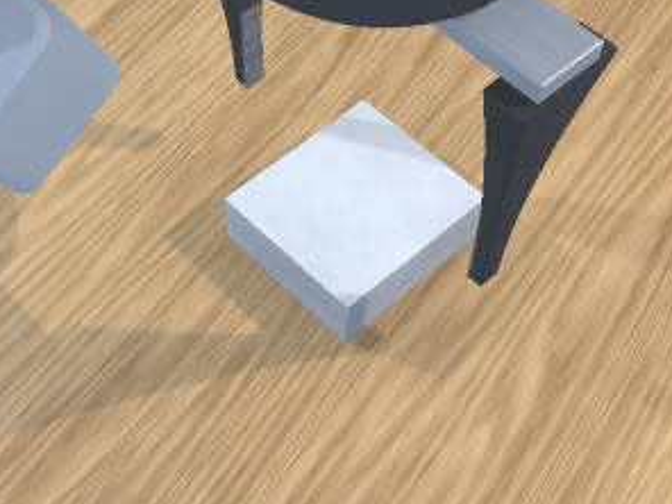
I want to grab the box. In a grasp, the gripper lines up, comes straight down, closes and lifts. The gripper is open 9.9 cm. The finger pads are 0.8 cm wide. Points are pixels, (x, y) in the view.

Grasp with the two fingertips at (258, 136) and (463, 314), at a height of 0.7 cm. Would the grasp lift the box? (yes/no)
yes
